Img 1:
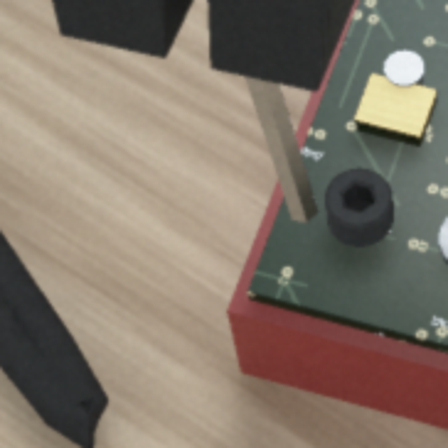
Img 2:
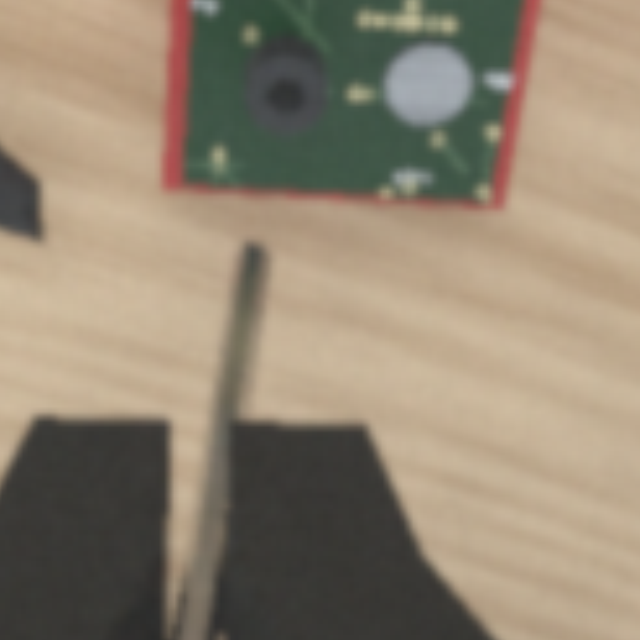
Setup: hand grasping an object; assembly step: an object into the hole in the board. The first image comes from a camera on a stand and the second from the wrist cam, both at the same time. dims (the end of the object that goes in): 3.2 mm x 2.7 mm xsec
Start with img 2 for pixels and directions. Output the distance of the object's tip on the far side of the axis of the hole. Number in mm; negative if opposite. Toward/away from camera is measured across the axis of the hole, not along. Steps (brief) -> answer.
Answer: Img 2: leading end at [253, 255], hole at [286, 97]
Img 1: leading end at [303, 210], hole at [358, 196]
Let g be the gap along the axis, d the offset away from img 2's camera, and s the offset to the right in img 2
s ≈ -3.2 mm
In img 2 it looks 12.8 mm out along the axis: 0.44 g + 0.9 d + 0.02 s = 12.8
In img 1 it looks -0.8 mm out along the axis: 0.46 g - 0.85 d - 0.26 s = -0.8
Solving: g = 12.0 mm, d = 8.4 mm
Answer: 8.4
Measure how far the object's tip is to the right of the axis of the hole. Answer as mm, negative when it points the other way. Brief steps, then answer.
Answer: Leading end at [253, 255], hole at [286, 97]
Gap along the axis ≈ 12.1 mm
Pushed straight in, it lands at [252, 186]
Its miss has a component of 36.4 px to the left
Scale that way ≈ 11.28 px/mm
Offset = 36.4 / 11.28 = 3.2 mm
Answer: -3.2
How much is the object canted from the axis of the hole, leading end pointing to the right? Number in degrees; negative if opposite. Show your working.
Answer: Leading end at [253, 255]
30 mm back along its center line: [221, 465]
If it were straight, that would be at [257, 468]
The difference has a component of 35.7 px to the left
At about 13.69 px/mm, that's 35.7 / 13.69 = 2.6 mm
Its rear end leans asin(2.6 / 30) = 5° that way, so its leading end points to the right
Answer: 5
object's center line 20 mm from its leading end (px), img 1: [271, 109]
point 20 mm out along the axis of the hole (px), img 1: [349, 104]
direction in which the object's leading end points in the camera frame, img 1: [0.06, 0.53, 0.85]
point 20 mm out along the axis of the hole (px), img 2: [291, 212]
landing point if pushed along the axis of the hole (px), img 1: [311, 262]
